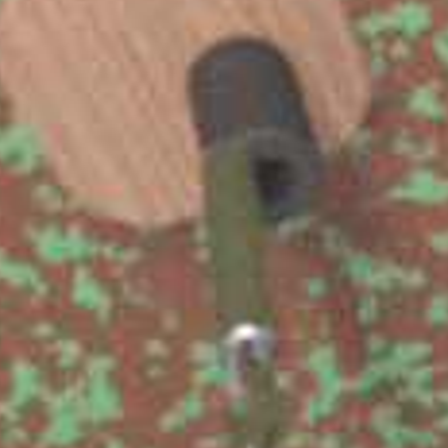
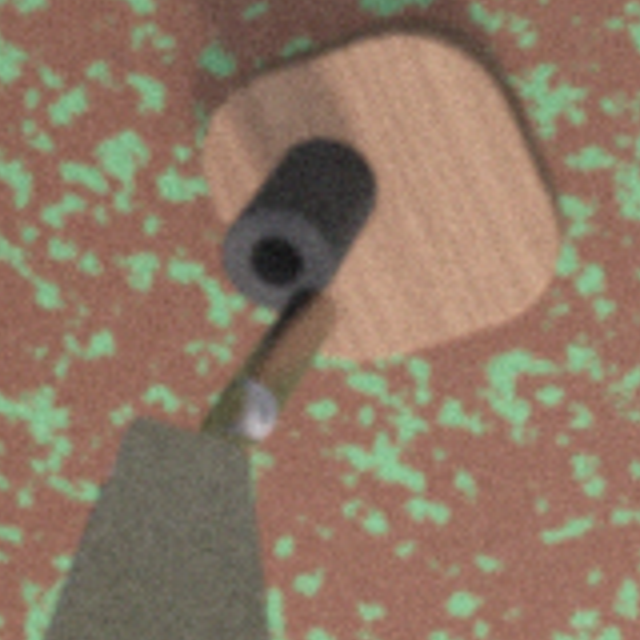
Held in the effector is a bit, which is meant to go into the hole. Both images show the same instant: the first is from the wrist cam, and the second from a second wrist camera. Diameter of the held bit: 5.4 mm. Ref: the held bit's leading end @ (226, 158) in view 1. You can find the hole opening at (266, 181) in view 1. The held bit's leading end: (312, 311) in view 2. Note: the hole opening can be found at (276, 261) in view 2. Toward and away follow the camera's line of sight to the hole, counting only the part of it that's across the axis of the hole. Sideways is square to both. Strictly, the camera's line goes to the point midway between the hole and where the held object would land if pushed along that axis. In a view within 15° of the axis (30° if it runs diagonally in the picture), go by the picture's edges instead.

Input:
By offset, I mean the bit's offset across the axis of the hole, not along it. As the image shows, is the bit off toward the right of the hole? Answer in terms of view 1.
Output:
No
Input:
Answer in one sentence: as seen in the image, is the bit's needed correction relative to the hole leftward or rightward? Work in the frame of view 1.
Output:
Its needed correction is rightward.
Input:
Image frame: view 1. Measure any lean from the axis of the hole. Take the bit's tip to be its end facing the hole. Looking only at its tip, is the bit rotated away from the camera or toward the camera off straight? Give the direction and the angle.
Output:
Toward the camera, 6.5°
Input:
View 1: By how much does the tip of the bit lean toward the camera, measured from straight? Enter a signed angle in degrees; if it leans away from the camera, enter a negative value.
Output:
6.5°
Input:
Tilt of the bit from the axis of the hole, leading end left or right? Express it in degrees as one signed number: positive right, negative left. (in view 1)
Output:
+4.1
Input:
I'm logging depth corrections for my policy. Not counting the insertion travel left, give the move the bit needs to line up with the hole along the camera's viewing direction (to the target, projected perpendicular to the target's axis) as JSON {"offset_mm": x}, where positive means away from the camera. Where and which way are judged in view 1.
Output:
{"offset_mm": 4.9}
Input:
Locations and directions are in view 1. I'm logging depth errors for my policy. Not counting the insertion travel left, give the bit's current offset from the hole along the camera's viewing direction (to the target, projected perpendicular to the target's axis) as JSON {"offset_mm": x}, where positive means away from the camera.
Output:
{"offset_mm": -4.9}
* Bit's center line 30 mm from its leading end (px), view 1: (253, 387)
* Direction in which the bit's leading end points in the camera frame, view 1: [-0.20, -0.65, 0.73]
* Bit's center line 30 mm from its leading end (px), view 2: (233, 429)
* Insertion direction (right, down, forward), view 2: [0.20, -0.36, 0.91]
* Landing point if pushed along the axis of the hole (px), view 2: (317, 303)
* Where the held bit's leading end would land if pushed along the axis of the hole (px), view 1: (224, 148)
